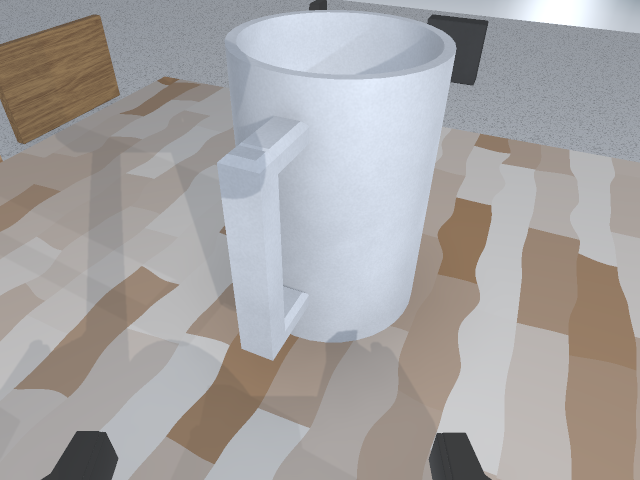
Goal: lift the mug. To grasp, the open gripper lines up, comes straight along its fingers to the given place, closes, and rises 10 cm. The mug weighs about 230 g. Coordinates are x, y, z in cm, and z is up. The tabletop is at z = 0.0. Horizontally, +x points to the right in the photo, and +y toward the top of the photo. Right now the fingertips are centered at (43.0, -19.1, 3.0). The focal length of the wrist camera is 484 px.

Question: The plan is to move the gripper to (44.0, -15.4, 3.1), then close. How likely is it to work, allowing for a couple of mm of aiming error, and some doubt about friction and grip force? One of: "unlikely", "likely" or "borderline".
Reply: unlikely
